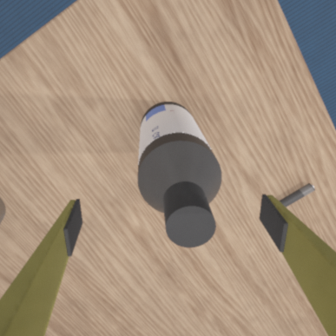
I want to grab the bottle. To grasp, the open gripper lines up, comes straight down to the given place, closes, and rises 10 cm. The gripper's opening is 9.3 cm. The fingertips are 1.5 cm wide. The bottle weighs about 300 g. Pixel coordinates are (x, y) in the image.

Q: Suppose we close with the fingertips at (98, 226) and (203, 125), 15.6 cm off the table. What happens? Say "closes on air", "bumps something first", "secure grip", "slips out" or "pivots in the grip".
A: closes on air
